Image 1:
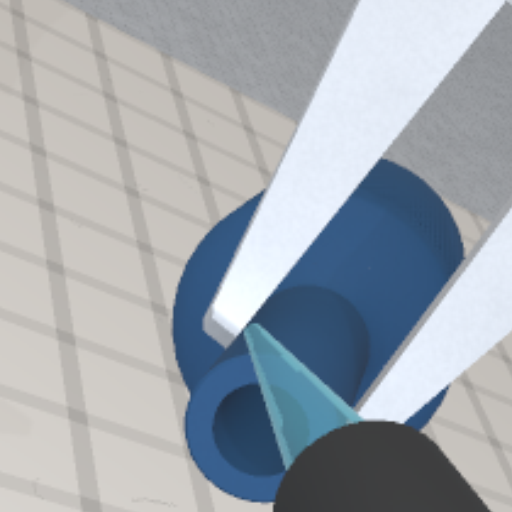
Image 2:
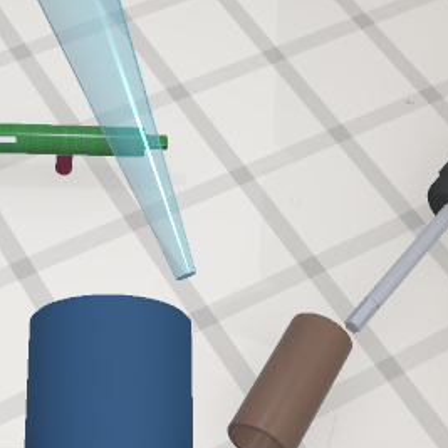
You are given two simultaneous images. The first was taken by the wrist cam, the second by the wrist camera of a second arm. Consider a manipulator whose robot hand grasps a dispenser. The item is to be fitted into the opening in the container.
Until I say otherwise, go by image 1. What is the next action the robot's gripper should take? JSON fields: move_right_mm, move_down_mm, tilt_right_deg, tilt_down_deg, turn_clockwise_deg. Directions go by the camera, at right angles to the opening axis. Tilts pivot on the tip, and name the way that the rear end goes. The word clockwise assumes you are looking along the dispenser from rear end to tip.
{"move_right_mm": 0.0, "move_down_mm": 11.4, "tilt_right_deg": -20, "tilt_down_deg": -8, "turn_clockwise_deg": 0}
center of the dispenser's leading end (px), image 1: (253, 332)
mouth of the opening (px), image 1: (260, 430)
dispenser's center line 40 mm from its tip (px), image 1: (350, 484)
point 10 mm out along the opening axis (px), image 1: (246, 455)
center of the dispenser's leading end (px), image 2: (186, 276)
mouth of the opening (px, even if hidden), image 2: (110, 321)
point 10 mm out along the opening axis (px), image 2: (111, 236)
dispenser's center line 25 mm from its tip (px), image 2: (101, 56)
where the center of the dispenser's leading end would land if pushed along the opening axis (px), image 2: (186, 293)
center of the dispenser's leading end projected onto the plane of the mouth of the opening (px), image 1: (256, 329)
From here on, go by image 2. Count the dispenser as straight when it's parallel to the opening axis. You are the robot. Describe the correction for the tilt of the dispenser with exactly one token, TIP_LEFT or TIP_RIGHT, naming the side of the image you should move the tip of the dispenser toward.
TIP_LEFT
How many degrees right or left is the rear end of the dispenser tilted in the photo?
20° left.
